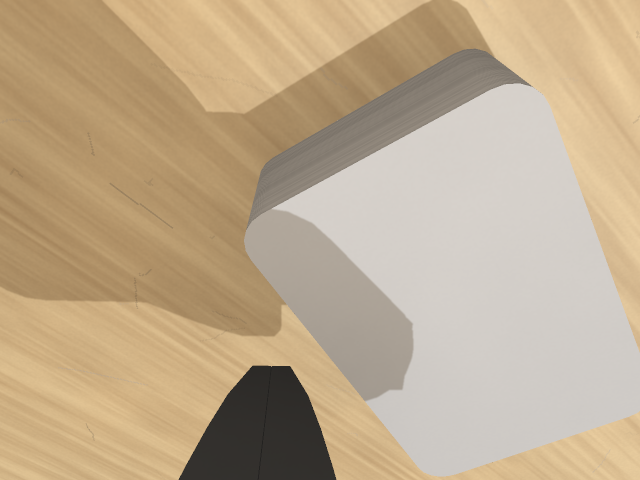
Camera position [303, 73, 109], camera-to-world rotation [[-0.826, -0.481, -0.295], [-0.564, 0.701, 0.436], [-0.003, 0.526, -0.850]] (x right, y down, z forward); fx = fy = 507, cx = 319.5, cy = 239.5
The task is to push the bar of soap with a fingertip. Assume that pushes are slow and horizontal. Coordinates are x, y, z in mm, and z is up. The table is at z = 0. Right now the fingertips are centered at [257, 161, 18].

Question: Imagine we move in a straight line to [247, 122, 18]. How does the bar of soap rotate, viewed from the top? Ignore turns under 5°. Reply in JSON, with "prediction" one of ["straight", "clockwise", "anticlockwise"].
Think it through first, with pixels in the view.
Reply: The push goes from [272, 382] to [403, 300].
In the view, it goes mostly right.
The center of mass is at [454, 290]. Projected to the push's height, it's at [459, 303].
The push's line passes above the center of mass.
Pushing right, above the center of mass, turns it clockwise.
Answer: {"prediction": "clockwise"}

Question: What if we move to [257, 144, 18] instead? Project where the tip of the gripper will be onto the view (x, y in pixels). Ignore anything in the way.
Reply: [310, 340]
